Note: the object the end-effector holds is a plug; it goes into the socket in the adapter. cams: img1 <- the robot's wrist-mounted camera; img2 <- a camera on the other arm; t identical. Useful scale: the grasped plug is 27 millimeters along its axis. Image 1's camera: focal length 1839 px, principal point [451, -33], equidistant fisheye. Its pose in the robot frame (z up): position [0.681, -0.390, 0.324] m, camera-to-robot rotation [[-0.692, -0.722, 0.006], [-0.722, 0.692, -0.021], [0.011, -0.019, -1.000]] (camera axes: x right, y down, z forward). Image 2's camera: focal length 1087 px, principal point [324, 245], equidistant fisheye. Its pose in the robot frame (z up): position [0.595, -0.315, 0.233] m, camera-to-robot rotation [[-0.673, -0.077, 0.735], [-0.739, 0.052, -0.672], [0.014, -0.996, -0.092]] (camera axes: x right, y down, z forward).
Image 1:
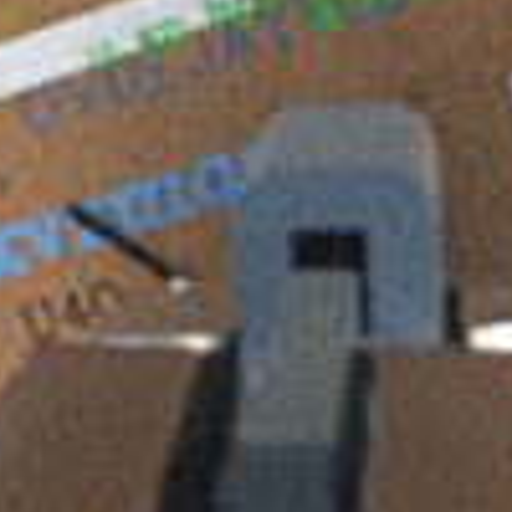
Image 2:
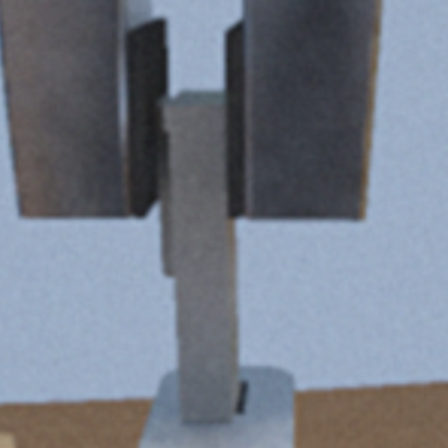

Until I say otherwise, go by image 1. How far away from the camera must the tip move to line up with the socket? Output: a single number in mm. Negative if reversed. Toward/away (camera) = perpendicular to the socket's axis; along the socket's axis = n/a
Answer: -3
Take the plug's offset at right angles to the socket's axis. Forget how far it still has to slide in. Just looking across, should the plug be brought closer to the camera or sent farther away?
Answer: closer
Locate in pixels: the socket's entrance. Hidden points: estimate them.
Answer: [330, 284]
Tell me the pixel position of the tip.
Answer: [323, 323]
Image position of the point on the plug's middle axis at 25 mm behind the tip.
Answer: [294, 500]
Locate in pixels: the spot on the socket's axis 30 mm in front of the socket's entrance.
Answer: [295, 497]
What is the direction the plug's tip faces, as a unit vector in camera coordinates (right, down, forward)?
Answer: [-0.01, -0.17, 0.99]
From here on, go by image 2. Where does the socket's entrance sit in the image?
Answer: [219, 397]
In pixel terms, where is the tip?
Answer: [211, 407]
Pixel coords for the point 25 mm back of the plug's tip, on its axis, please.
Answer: [203, 125]
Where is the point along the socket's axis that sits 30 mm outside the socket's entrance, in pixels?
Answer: [212, 62]
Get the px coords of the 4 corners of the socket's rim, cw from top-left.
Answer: [197, 380], [248, 381], [244, 414], [188, 414]
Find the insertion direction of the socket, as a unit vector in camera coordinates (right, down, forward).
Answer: [0.00, 0.96, 0.28]
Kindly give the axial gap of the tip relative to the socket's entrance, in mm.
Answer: 0 mm
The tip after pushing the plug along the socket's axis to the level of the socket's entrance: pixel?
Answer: [211, 409]
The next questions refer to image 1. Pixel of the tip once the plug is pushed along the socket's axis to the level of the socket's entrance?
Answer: [323, 322]
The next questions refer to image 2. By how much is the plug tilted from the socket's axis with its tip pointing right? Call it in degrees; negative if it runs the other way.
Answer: 0
